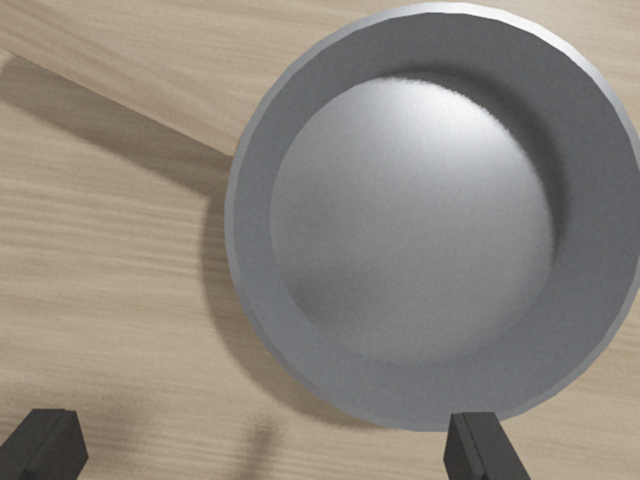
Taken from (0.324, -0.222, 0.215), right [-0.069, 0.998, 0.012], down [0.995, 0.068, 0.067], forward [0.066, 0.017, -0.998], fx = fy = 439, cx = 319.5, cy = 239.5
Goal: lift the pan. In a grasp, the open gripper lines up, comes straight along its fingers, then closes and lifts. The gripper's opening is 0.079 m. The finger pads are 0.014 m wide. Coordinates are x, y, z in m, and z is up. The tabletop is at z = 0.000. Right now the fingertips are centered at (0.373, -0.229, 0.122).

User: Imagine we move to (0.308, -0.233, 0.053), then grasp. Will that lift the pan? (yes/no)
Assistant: no

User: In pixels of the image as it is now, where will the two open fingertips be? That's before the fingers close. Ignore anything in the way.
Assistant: (178, 163) and (394, 166)

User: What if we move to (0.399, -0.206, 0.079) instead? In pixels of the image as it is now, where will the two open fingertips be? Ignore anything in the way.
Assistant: (223, 446) and (469, 448)

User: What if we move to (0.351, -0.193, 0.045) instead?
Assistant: (282, 283) and (482, 286)
